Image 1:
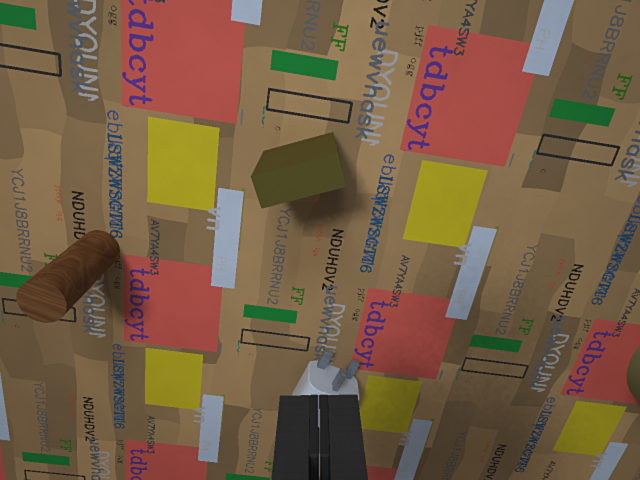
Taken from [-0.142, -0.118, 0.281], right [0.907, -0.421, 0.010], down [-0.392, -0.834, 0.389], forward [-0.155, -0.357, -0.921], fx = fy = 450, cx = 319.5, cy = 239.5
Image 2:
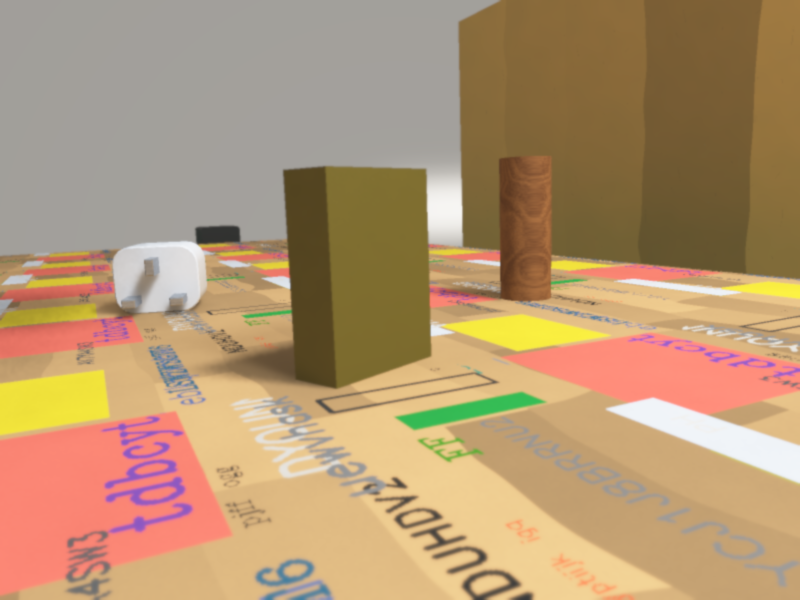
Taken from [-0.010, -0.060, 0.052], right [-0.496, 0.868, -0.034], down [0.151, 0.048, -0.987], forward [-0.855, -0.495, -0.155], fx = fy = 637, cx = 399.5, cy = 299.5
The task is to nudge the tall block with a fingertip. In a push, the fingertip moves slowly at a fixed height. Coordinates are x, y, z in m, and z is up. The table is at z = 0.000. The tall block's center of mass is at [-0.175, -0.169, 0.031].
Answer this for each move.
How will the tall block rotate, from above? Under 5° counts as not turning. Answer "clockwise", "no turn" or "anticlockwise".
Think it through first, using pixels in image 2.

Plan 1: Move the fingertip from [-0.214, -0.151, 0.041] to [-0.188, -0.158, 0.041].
Center of mass: [363, 270]
Path: [466, 230] to [410, 235]
Looking along the push, its line passes 0.007 m left of the center of mass.
Pushing on the left turns it clockwise.
Answer: clockwise
